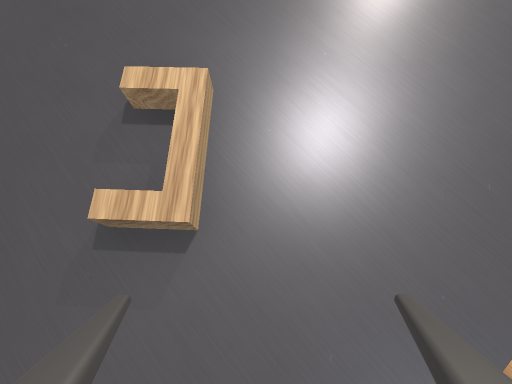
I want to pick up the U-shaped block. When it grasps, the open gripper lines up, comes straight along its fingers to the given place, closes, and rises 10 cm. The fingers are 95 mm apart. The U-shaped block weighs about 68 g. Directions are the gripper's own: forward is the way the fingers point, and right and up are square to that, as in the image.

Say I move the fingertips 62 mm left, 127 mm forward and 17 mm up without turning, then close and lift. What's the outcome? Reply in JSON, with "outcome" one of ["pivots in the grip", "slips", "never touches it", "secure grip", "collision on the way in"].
{"outcome": "secure grip"}

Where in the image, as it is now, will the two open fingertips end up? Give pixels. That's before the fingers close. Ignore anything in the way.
(114, 149) and (240, 148)

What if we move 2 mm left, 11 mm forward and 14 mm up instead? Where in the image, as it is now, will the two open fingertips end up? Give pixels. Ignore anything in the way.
(128, 247) and (382, 246)

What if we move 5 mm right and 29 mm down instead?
(158, 350) and (392, 350)
